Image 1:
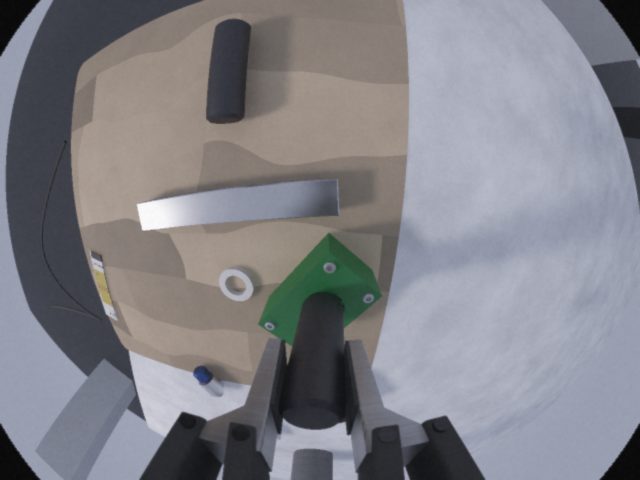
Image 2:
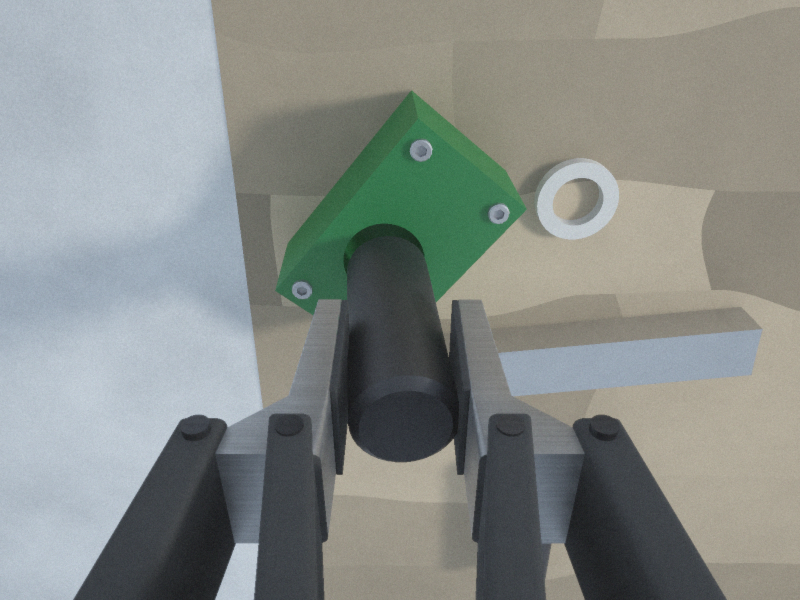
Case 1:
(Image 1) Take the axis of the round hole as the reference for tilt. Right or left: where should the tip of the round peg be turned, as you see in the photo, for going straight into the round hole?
left

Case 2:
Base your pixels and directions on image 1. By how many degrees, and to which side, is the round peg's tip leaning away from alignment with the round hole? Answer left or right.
2 degrees, right

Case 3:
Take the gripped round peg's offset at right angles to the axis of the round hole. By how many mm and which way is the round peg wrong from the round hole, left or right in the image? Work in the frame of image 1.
0.7 mm left

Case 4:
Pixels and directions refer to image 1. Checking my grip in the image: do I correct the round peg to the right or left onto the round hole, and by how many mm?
Right, 0.7 mm

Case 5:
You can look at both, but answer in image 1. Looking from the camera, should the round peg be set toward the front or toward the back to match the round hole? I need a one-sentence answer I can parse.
It should be set toward the back.

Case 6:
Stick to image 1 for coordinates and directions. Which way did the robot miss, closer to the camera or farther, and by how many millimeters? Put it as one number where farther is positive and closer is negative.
-1.6 mm
